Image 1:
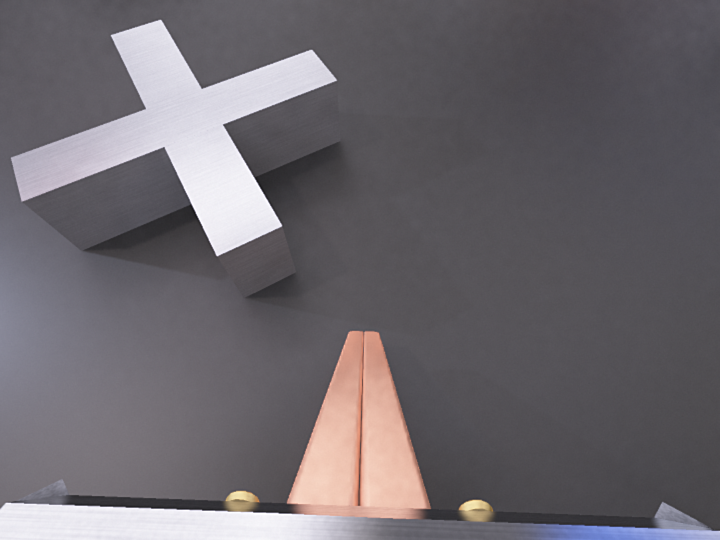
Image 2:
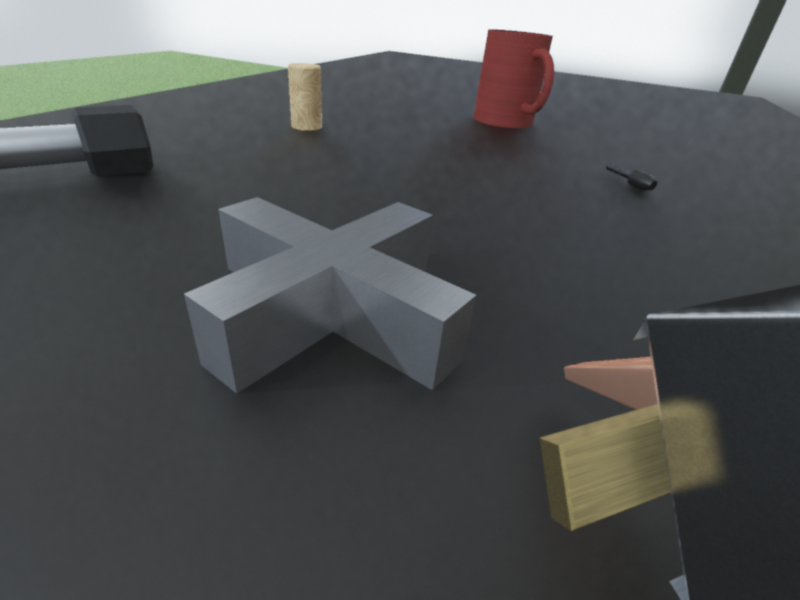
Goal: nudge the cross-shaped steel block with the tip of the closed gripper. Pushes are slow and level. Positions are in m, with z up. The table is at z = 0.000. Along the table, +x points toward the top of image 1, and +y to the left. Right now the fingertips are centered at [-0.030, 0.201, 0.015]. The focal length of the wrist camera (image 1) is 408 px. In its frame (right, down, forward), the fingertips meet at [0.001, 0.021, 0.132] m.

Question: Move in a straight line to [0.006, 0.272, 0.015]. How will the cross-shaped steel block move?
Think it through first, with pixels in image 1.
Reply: The push goes from [363, 336] to [167, 239].
In image 1, it goes mostly left.
The center of mass is at [199, 148].
The push's line passes below the center of mass.
Pushing left, below the center of mass, turns it clockwise.
Answer: It slides, and turns clockwise by about 20° (seen from above).

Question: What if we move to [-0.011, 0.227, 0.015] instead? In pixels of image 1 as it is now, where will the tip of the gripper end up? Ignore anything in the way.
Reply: [288, 281]

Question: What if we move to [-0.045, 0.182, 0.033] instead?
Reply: [434, 370]

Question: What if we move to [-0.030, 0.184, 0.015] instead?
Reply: [416, 336]

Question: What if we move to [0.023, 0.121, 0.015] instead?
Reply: [571, 202]

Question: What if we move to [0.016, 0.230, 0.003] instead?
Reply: [288, 234]
